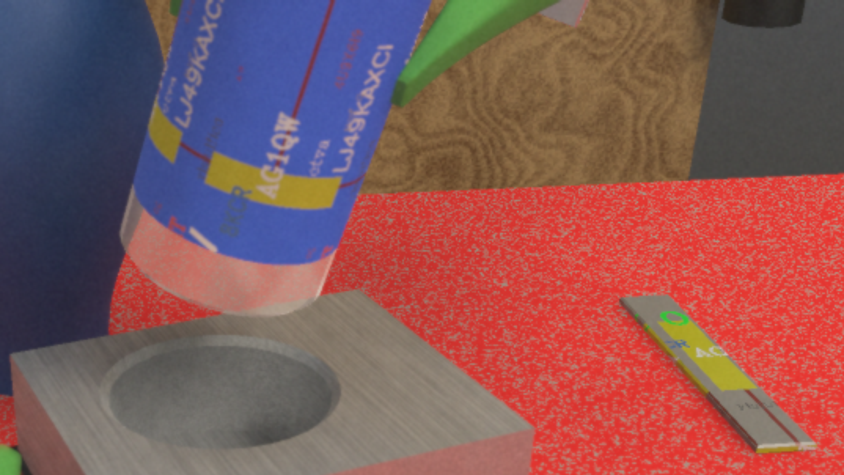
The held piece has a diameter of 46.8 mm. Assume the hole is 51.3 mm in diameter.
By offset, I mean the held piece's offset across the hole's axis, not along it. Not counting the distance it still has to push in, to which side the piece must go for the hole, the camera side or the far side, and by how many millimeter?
To the camera side, 6.9 mm.
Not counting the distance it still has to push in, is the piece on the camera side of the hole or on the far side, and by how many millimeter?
On the far side, 6.9 mm.
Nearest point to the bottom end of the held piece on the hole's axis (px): (219, 275)
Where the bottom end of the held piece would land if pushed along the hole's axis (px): (219, 373)
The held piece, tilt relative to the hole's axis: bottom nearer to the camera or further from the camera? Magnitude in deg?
6 deg further
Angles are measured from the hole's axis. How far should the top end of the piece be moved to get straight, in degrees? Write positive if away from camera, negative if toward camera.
+6°
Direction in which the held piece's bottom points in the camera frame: [-0.23, 0.78, 0.58]
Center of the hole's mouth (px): (219, 387)
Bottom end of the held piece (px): (219, 262)
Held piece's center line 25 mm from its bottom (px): (251, 163)
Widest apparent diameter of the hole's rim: 223 px
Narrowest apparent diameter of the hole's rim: 106 px
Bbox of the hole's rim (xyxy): [108, 338, 331, 444]
